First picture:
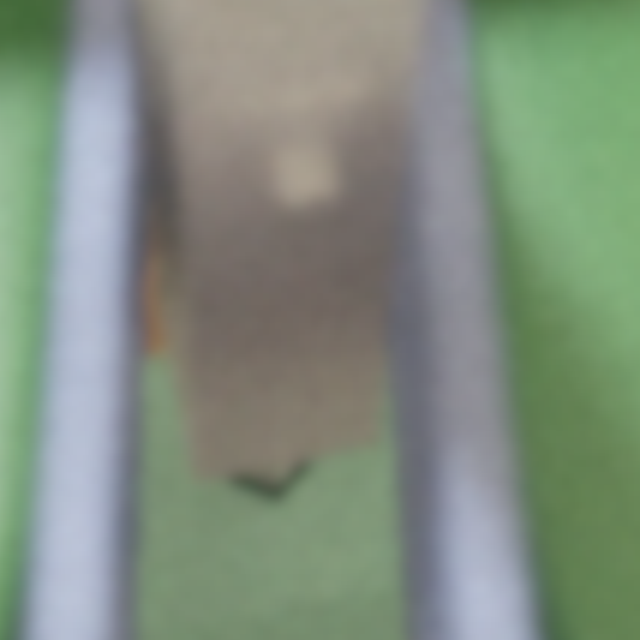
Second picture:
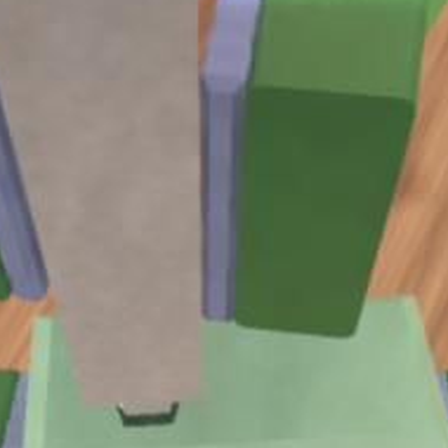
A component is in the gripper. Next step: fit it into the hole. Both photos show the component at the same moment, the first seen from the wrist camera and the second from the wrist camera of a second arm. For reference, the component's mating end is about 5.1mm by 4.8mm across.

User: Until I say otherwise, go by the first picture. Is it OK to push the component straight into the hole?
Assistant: Yes. It's lined up and straight, so slide it straight in.
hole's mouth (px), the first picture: (262, 440)
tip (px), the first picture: (262, 430)
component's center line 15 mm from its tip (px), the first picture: (266, 239)
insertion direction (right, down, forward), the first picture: [-0.02, 0.70, 0.71]
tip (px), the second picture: (147, 388)
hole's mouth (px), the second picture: (148, 396)
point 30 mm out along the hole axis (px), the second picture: (102, 32)
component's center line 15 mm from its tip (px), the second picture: (130, 252)
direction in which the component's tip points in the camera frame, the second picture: [-0.01, 0.59, 0.81]
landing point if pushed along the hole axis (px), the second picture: (148, 395)
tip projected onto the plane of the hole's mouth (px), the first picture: (262, 441)
